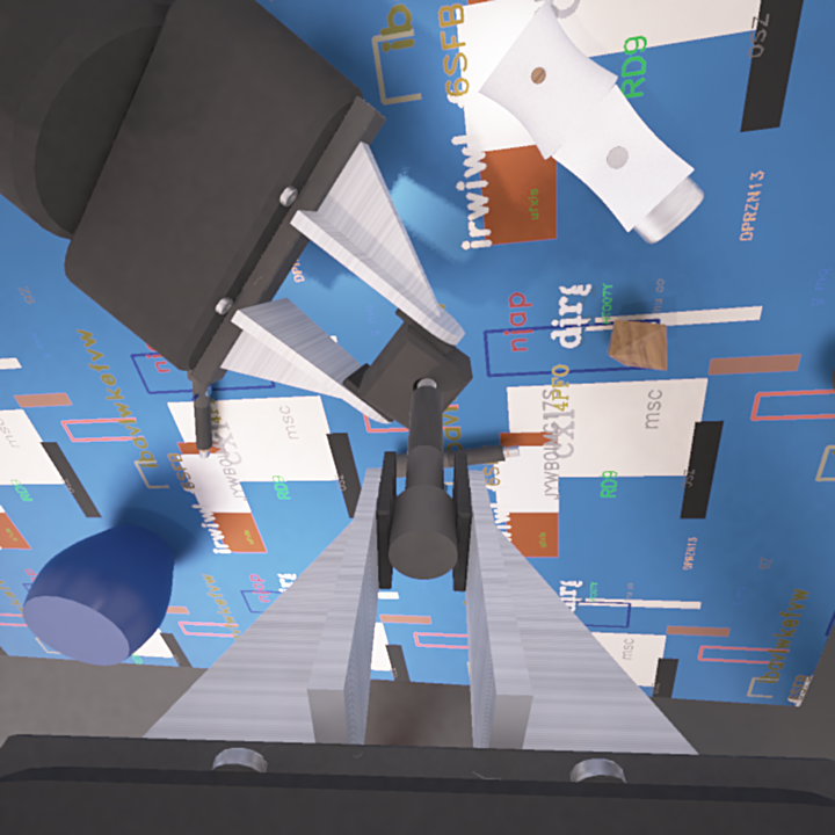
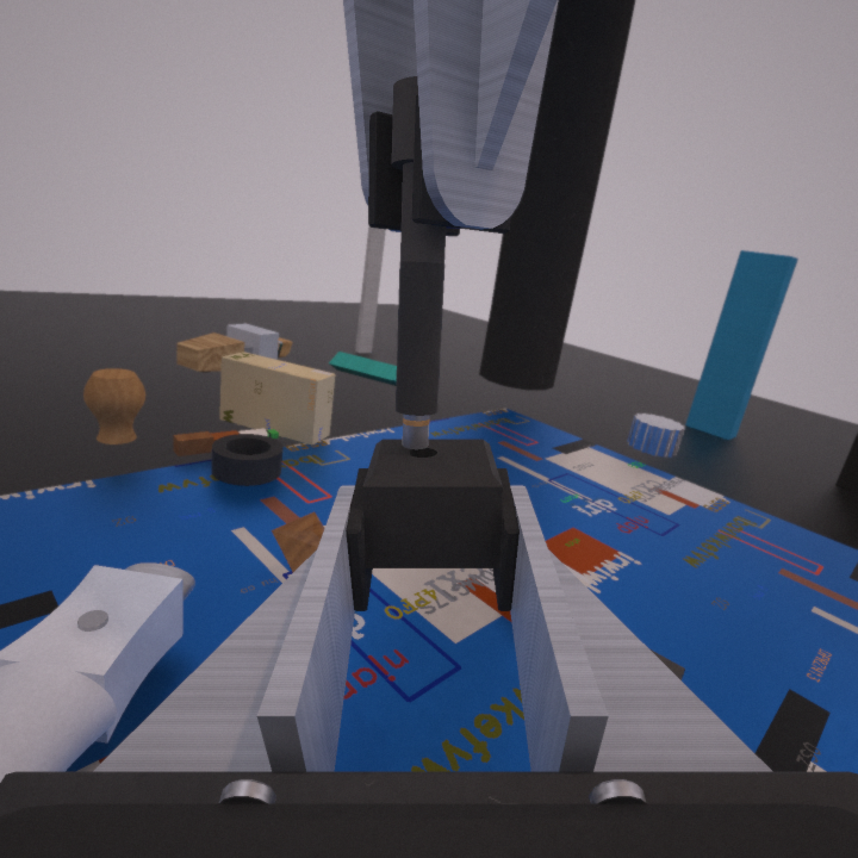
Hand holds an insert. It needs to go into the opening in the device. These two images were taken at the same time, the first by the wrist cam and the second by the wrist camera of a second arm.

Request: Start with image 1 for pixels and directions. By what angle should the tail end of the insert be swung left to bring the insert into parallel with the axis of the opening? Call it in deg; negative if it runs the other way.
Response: 0
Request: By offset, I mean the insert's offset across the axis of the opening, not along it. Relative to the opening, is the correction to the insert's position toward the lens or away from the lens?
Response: Away from the lens
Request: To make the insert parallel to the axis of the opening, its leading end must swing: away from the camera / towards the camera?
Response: Away
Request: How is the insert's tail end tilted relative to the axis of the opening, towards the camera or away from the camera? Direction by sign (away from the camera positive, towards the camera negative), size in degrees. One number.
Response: +3
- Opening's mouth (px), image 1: (422, 387)
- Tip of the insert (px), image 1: (427, 386)
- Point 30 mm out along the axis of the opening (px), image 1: (419, 449)
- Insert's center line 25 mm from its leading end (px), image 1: (425, 442)
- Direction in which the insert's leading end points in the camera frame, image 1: [0.02, -0.50, 0.86]
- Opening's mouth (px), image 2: (422, 452)
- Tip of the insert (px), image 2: (415, 445)
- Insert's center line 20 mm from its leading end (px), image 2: (419, 332)
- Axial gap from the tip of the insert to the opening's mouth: 1 mm
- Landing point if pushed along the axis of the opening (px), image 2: (415, 452)
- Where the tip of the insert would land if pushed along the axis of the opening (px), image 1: (427, 384)
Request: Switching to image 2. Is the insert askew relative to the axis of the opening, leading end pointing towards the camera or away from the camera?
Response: Towards
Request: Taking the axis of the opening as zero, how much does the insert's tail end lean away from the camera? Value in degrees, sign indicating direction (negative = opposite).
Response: +2
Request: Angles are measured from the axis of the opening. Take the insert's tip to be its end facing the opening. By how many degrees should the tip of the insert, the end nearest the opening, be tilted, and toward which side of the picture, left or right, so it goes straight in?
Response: 3° to the right
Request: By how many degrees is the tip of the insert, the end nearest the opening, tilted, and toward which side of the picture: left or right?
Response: 3° to the left
